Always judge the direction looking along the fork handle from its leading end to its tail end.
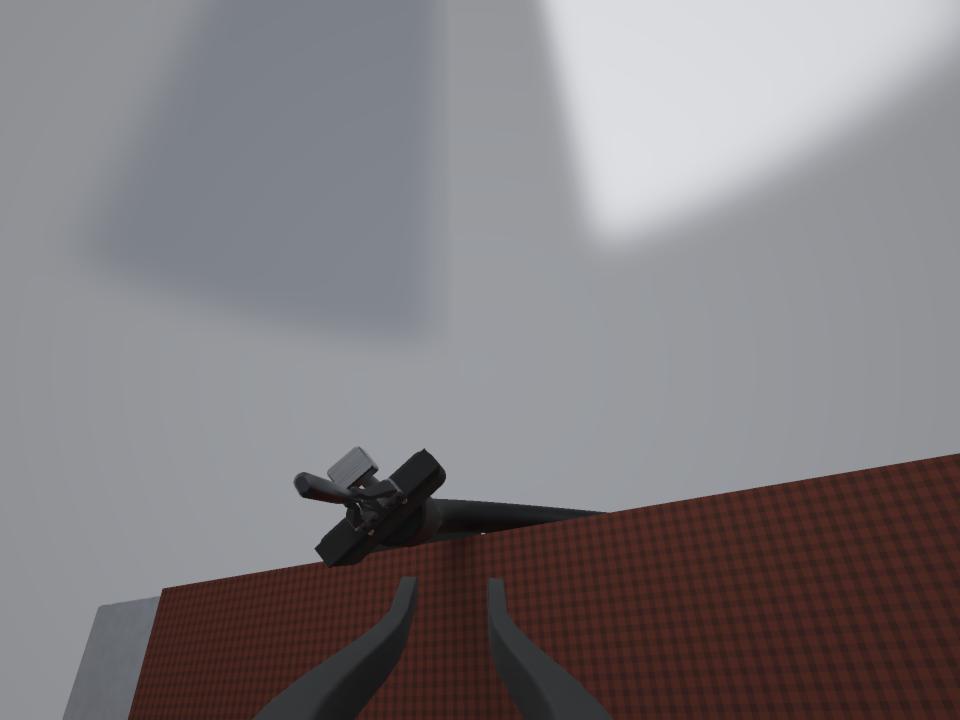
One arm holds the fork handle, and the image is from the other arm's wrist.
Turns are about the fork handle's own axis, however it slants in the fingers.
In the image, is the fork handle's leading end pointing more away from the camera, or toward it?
Toward
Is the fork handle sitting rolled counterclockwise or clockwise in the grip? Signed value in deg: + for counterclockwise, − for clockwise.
-8
